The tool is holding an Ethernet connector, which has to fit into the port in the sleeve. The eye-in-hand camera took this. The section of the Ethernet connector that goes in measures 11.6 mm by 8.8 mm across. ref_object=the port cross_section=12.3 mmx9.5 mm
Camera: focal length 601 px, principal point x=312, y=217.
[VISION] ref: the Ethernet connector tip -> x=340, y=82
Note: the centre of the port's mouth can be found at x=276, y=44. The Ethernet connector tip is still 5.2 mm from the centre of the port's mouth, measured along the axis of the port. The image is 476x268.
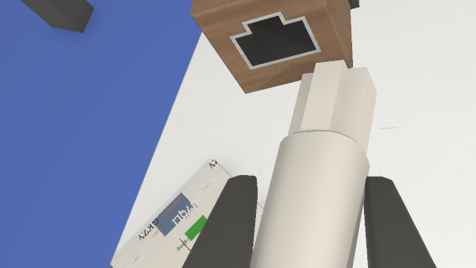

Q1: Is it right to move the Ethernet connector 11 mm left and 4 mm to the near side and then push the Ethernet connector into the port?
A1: Not yet. Tilt the Ethernet connector's back end 11° right and 2° to the near side, pivoting on its tip. Then make that move, and slide it straight in.

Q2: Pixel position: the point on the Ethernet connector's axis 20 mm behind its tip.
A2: x=319, y=180

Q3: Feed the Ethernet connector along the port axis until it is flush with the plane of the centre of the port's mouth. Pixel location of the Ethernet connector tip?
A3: x=339, y=59
